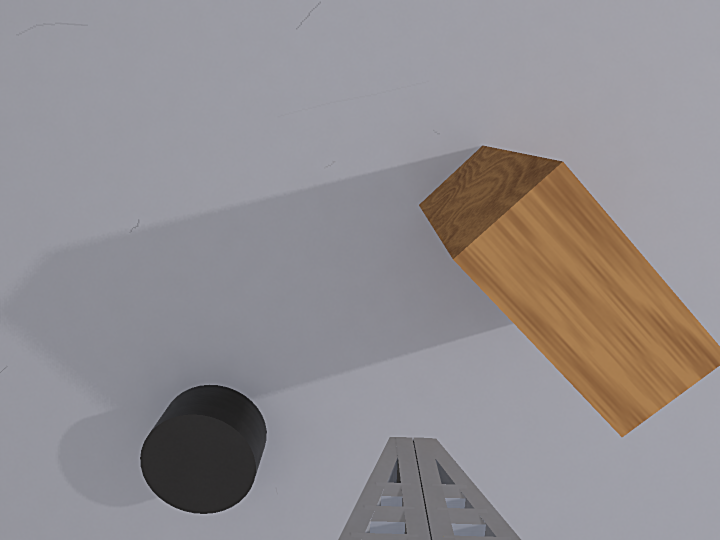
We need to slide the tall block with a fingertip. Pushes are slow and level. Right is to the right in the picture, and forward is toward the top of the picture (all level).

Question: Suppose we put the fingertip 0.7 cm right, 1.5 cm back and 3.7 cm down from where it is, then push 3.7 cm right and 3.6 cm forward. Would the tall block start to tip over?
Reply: Yes.
